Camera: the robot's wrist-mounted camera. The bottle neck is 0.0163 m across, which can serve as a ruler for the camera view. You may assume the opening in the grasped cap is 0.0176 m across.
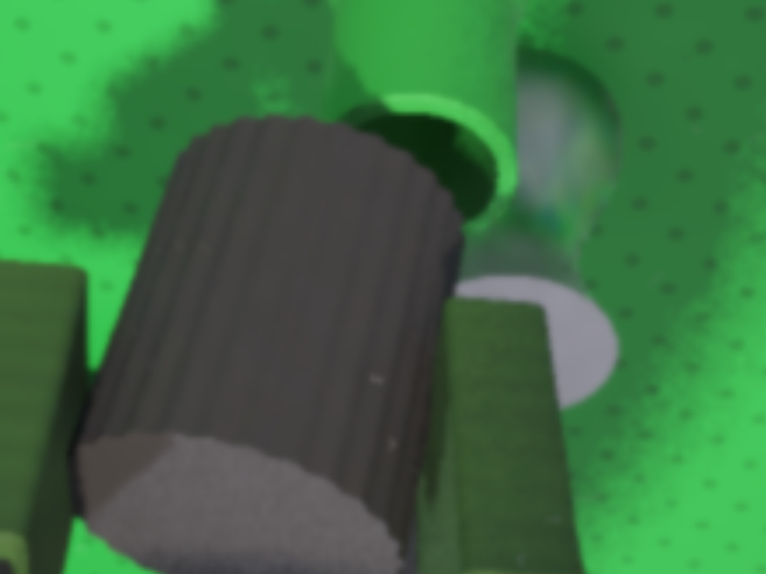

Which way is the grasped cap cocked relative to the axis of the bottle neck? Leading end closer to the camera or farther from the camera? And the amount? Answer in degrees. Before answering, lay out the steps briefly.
Leading end at (315, 214)
20 mm back along its center line: (249, 451)
If it were straight, that would be at (286, 432)
The difference has a component of 29.1 px farther from the camera
At about 9.41 px/mm, that's 29.1 / 9.41 = 3.1 mm
Its back end leans asin(3.1 / 20) = 9° that way, so its leading end points closer to the camera
So: Closer, 9 degrees
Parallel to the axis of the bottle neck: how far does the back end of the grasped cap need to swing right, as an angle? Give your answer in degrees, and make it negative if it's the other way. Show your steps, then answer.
Leading end at (315, 214)
20 mm back along its center line: (249, 451)
If it were straight, that would be at (286, 432)
The difference has a component of 36.3 px left
At about 15.04 px/mm, that's 36.3 / 15.04 = 2.4 mm
Its back end leans asin(2.4 / 20) = 7° that way, so its leading end points right
So: +7
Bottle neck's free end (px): (415, 174)
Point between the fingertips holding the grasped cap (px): (259, 377)
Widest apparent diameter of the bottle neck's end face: 204 px
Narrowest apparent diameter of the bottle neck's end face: 149 px
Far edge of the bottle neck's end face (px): (406, 246)
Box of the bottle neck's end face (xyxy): [313, 97, 517, 246]
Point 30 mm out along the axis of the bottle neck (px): (394, 502)
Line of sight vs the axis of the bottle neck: 43 degrees
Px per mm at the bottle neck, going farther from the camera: 9.2
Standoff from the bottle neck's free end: 5.9 mm
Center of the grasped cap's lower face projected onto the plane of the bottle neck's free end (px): (323, 161)
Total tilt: 11 degrees
